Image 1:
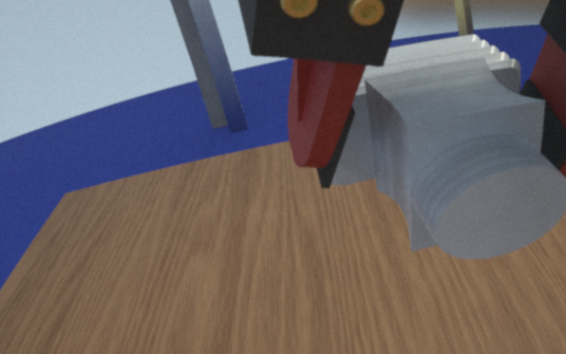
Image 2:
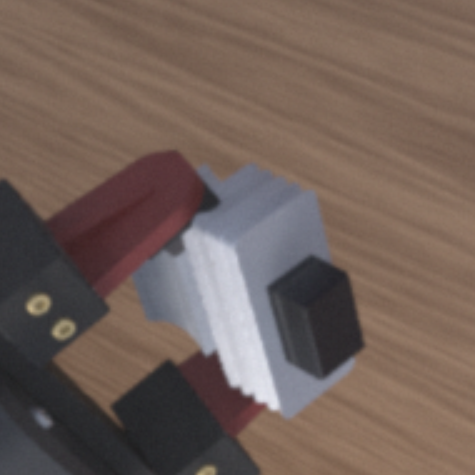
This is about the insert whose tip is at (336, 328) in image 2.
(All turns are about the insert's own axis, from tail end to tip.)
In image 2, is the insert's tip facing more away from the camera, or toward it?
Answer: toward
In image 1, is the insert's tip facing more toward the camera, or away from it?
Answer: away
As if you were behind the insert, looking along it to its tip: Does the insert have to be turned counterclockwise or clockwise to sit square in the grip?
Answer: clockwise
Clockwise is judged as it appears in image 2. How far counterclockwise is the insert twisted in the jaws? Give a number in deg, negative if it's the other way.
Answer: -18
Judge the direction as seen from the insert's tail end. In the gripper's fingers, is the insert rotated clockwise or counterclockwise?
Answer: counterclockwise
